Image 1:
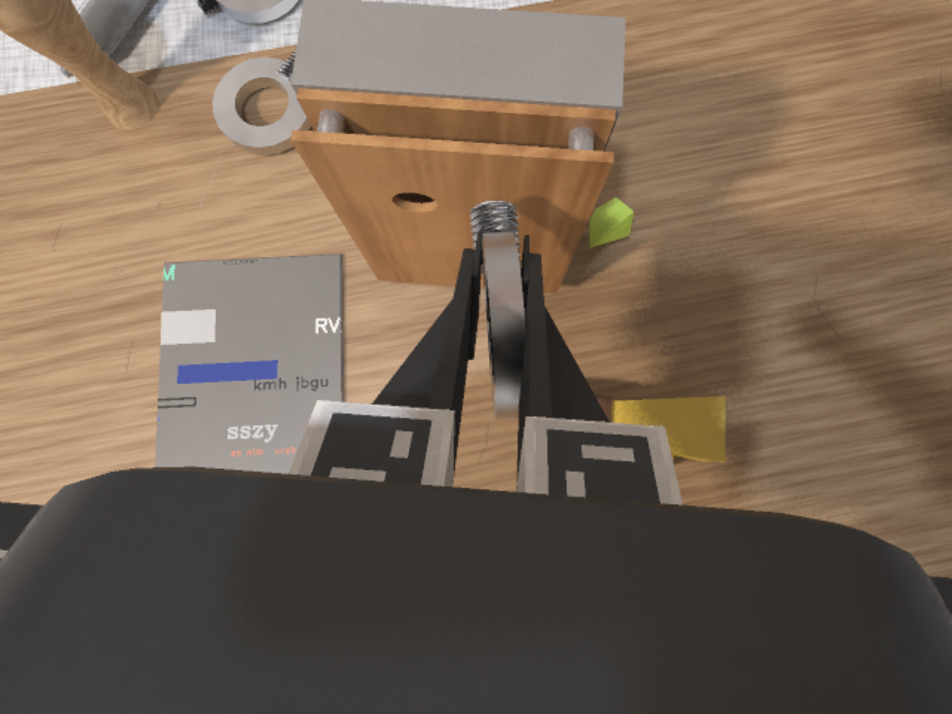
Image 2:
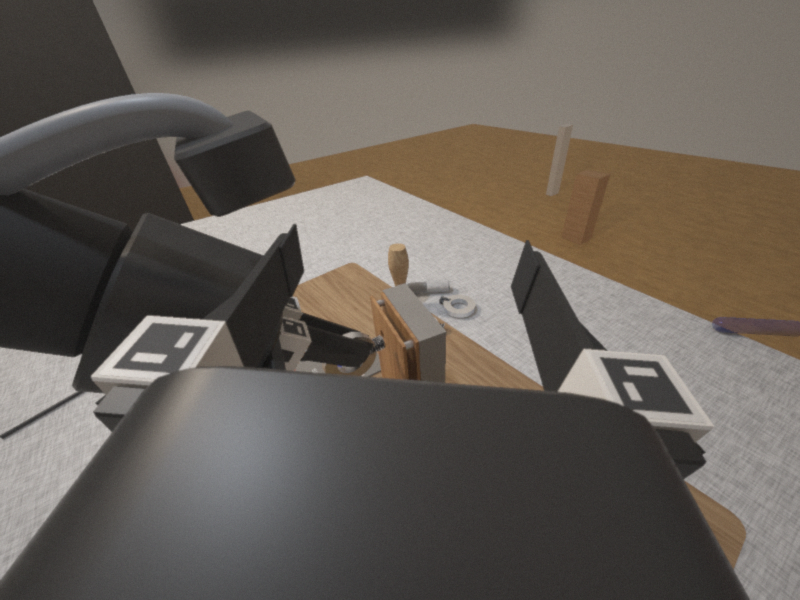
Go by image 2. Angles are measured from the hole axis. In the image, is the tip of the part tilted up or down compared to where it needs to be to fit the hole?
up
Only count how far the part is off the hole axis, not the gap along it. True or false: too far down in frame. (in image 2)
True
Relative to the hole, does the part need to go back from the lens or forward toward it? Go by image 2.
Back from the lens, 22.5 mm.
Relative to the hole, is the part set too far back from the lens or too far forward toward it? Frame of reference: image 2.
Too far forward toward the lens, 22.5 mm.
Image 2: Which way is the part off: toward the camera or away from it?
Toward the camera, 22.5 mm.
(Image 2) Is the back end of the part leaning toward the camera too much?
Yes
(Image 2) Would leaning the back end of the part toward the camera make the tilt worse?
Yes
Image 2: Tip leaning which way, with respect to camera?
Away from the camera.
